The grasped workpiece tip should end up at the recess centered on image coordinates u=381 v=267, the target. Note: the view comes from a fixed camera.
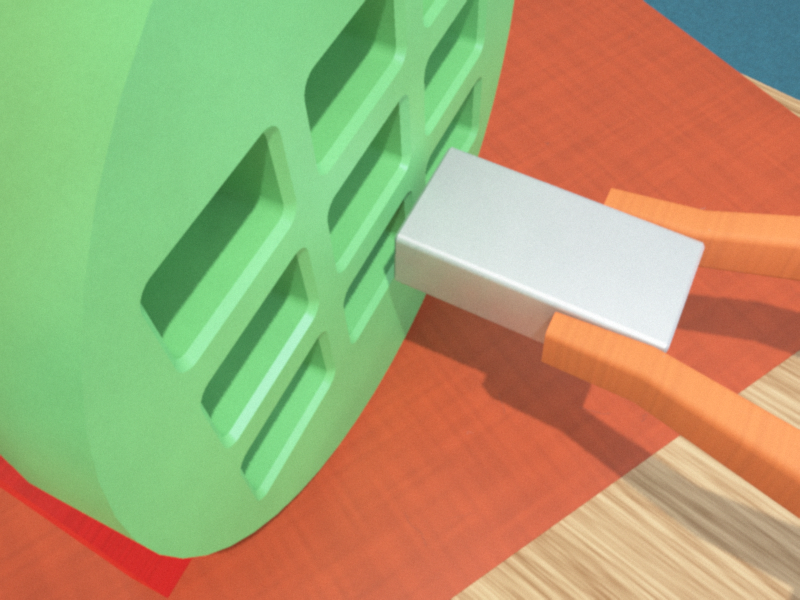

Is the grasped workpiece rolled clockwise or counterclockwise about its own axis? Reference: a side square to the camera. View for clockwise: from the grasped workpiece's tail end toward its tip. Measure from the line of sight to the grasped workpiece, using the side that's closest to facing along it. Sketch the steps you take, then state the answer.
Across its tip, its midline runs from (394, 258) to (446, 170)
Square to the camera, that would run from (398, 269) to (444, 155)
So it's rolled about 35° clockwise
Answer: Clockwise
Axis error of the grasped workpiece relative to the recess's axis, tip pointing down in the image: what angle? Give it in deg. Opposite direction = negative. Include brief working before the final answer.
Tip at (421, 212)
50 mm back along its center line: (574, 275)
If it were straight, that would be at (576, 269)
The difference has a component of 5.7 px down in the image
At about 3.44 px/mm, that's 5.7 / 3.44 = 1.7 mm
Its tail end leans asin(1.7 / 50) = 2° that way, so its tip points up in the image
Answer: -2
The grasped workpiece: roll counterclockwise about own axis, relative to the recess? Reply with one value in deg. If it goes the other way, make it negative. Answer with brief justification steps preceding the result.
Across its tip, its midline runs from (394, 258) to (446, 170)
Matched to the recess, that would run from (394, 258) to (446, 170)
So it's rolled about 0°
Answer: 0
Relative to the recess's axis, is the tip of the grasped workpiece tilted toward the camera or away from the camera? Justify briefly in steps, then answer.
If it were straight, the grasped workpiece would be seen about 74° from end-on
It's seen about 77° from end-on
Its tail end leans 77 - 74 = 3° away from the camera, so its tip points toward the camera
Answer: Toward
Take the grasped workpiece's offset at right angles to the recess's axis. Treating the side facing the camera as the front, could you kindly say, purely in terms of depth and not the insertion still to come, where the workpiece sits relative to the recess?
Behind it
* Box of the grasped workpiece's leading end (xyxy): [393, 147, 448, 278]
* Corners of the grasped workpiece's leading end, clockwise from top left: (448, 147), (444, 192), (393, 278), (394, 236)
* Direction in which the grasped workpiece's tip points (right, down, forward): [-0.90, -0.39, 0.22]
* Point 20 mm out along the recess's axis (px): (441, 290)
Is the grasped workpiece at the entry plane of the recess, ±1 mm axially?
No
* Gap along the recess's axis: 4.2 mm
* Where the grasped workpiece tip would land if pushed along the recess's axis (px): (408, 208)
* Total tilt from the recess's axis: 4 degrees
